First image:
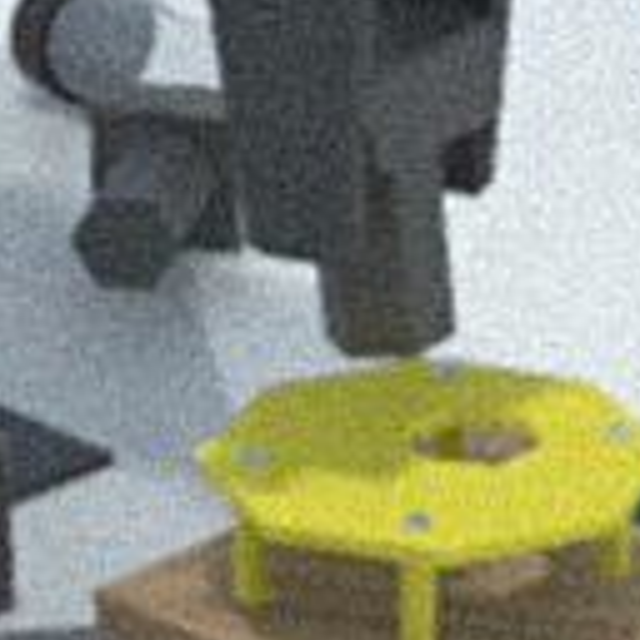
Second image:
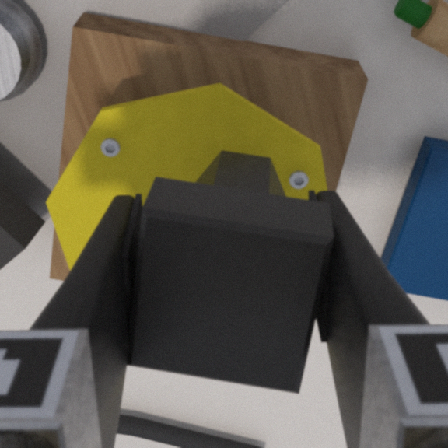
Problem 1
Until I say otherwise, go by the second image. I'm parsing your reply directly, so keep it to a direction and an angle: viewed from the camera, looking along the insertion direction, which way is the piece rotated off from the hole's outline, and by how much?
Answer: counterclockwise 3°
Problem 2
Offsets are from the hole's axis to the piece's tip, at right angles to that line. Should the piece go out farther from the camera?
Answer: Yes
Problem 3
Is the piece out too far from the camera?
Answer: No
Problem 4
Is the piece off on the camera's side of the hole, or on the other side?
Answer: the camera's side
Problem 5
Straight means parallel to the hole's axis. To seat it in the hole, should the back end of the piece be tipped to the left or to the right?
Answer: right
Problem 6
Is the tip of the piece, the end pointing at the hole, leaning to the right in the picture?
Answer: Yes
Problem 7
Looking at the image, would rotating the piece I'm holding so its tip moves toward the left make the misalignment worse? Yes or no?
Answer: No
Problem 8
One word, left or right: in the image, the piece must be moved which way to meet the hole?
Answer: left
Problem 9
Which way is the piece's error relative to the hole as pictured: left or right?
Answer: Right
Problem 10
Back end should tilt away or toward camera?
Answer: away
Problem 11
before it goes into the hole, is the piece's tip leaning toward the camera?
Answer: no
